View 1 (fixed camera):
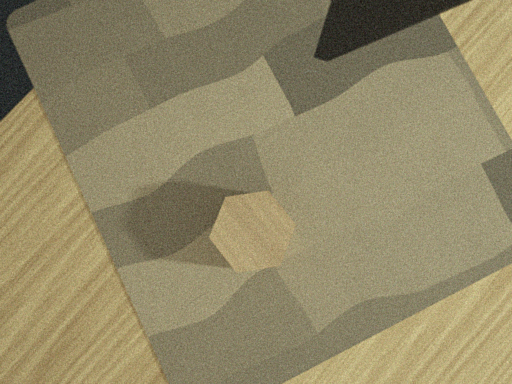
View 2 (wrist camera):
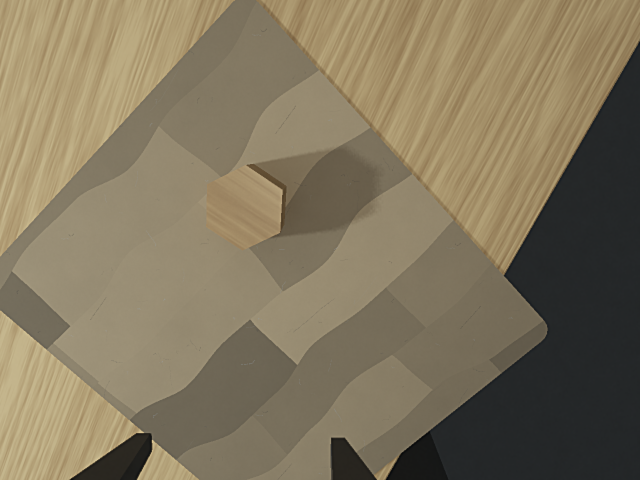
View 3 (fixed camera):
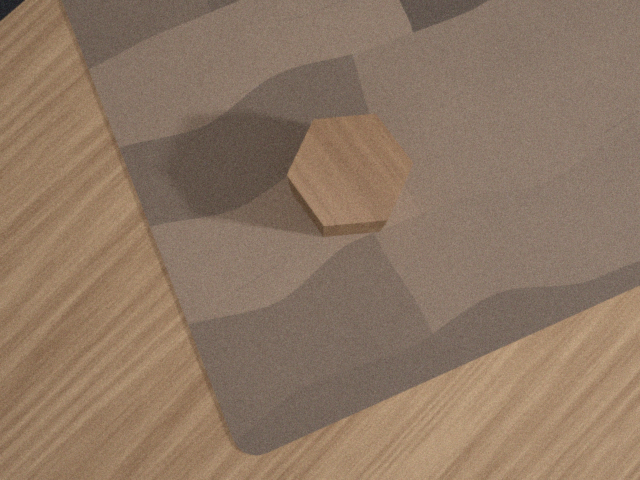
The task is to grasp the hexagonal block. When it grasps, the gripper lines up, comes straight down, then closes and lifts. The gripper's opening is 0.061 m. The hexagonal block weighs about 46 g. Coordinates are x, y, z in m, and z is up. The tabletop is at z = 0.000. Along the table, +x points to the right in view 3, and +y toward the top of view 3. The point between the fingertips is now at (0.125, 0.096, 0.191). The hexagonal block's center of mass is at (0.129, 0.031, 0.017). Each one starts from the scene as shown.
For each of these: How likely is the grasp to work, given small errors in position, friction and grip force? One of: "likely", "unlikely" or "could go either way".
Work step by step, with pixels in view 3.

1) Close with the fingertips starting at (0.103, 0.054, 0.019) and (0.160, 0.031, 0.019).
Open fingertips: (297, 133) and (412, 177)
Their height above the table: 0.019 m
Way in: clear.
The fingers overlap it by 0.015 m from their tips.
Width at the pads: 0.051 m
Once gripped, the pads press on it head-on.
Weight: about 46 g
Center of mass: (348, 178), 0.012 m horizontally from the middle of where it's gripped
The pads can hold that.
Answer: likely

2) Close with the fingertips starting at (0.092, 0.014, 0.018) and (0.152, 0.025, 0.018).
Open fingertips: (273, 212) and (395, 190)
Their height above the table: 0.018 m
Way in: a finger hits the hexagonal block at (401, 188).
Answer: unlikely
